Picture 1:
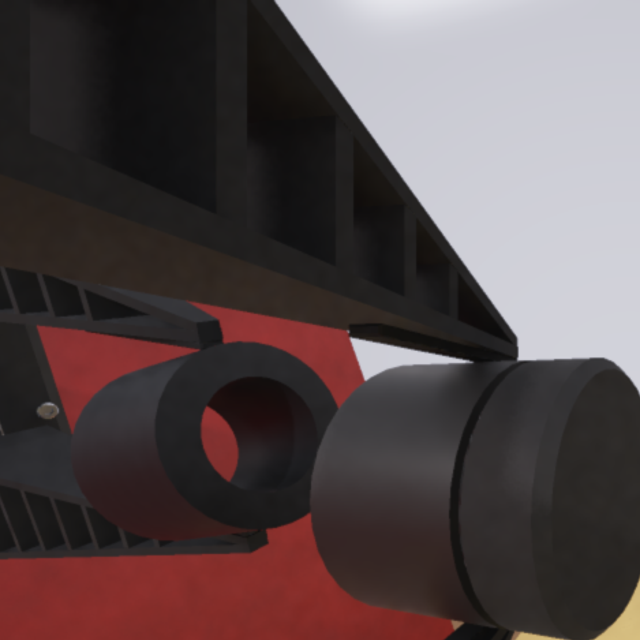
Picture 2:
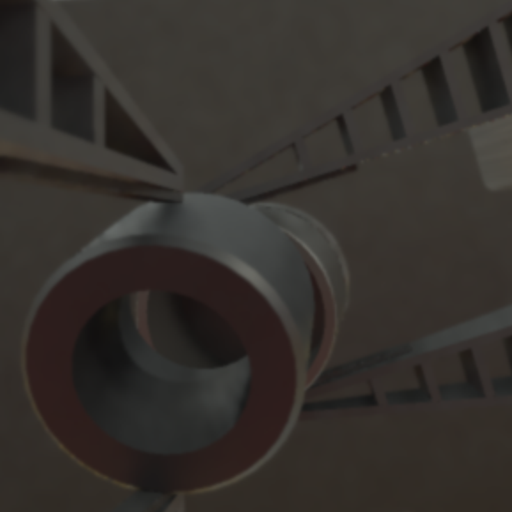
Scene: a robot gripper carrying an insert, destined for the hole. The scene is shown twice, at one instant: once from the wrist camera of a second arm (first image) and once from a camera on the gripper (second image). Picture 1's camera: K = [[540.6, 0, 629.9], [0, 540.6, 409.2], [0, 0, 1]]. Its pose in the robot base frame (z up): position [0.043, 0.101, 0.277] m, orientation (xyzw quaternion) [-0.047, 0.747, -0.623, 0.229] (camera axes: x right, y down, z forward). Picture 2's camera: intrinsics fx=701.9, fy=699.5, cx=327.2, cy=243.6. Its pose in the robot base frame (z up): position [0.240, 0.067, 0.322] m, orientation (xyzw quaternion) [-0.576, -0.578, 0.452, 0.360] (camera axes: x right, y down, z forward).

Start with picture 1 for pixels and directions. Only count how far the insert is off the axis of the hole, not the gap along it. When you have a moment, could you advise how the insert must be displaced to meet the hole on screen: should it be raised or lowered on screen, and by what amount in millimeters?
Lowered, 7.5 mm
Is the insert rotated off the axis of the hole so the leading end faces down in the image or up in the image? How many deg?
up, 9.7°
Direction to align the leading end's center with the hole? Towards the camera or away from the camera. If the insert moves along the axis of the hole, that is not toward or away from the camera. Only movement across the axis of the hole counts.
away
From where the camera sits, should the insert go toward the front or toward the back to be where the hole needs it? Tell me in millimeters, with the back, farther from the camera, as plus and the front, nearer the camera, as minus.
+5.8 mm
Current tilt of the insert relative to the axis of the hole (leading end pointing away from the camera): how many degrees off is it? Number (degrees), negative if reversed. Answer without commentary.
+0.1
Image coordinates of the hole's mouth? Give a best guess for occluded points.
[416, 483]
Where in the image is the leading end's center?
[265, 433]
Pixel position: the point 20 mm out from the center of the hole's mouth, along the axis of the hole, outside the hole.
[331, 477]
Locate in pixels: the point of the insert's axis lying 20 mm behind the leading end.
[194, 449]
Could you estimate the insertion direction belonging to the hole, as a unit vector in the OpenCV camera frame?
[0.93, 0.00, -0.36]
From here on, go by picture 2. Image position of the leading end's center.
[200, 304]
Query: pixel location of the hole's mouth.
[234, 317]
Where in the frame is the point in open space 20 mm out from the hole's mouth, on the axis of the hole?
[207, 343]
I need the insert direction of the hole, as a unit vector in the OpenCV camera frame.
[0.10, -0.12, 0.99]
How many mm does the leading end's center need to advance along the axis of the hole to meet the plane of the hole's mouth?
31.1 mm
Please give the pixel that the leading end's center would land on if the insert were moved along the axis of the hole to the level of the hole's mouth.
[244, 271]
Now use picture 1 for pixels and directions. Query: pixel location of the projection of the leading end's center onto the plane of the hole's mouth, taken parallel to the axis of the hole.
[395, 437]
